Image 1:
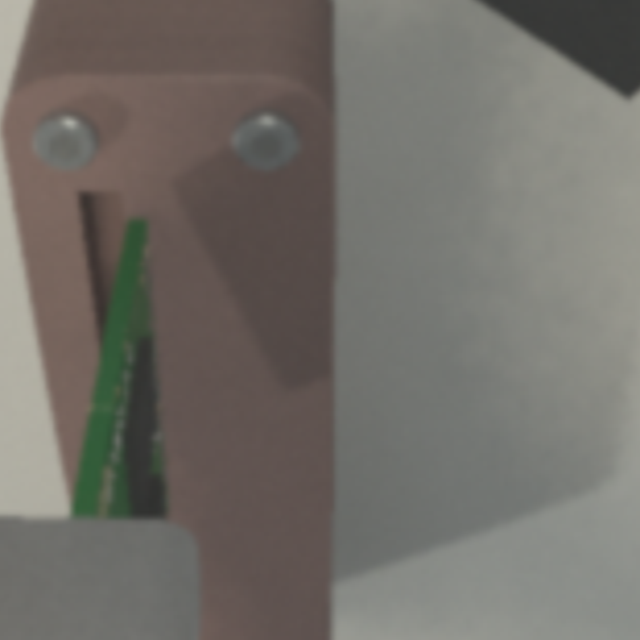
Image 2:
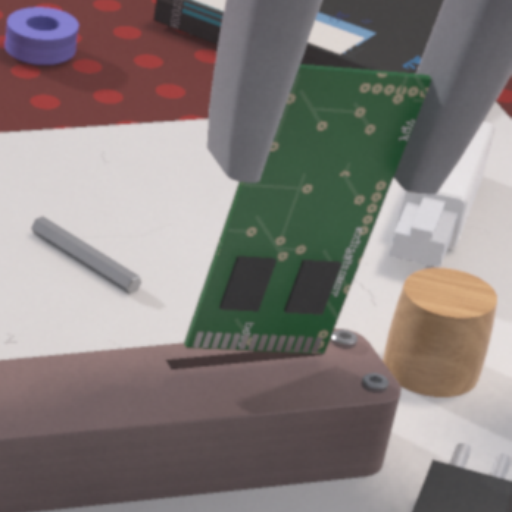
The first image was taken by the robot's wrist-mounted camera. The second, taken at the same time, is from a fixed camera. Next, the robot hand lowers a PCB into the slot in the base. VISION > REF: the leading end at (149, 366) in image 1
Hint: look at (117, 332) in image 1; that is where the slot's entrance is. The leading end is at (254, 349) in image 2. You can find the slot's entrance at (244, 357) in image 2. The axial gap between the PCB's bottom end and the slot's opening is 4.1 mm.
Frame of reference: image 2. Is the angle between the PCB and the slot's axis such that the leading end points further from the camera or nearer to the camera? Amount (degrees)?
Nearer, 4°
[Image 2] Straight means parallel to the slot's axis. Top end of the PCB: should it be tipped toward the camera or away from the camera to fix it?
toward
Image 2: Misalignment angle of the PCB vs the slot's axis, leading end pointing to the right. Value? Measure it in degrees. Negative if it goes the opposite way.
-8
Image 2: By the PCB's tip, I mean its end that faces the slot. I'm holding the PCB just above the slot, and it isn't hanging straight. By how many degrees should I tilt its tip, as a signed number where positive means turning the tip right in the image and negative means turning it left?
8°
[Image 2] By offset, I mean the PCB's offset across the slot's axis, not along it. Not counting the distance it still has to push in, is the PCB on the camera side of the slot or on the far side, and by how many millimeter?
On the camera side, 2.8 mm.
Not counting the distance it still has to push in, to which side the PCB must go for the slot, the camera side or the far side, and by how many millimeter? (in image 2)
To the far side, 2.8 mm.
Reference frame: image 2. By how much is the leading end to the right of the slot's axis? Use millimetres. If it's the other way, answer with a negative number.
1.5
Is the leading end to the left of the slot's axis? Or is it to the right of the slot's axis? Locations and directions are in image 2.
Right
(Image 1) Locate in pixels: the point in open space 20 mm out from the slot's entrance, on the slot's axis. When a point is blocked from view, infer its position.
(94, 514)
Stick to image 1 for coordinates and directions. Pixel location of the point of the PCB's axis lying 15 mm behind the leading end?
(132, 485)
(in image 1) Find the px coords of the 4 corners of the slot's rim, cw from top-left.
(76, 191), (121, 191), (153, 451), (114, 450)
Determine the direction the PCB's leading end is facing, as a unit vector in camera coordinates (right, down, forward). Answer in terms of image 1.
[0.00, -0.50, 0.87]
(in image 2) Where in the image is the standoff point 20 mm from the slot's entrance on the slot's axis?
(260, 274)
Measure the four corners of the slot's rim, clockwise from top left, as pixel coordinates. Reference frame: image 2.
(165, 359), (317, 345), (324, 355), (171, 369)
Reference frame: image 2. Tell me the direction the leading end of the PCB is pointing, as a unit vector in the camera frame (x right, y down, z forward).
[-0.17, 0.79, 0.60]
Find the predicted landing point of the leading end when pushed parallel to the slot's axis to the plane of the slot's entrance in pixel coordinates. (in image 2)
(251, 366)
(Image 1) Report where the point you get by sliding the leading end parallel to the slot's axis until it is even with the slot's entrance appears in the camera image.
(153, 332)
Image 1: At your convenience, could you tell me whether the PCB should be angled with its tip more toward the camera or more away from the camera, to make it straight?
Toward
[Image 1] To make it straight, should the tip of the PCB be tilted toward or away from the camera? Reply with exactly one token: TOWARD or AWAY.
TOWARD
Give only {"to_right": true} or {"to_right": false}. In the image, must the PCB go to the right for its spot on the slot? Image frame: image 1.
{"to_right": false}
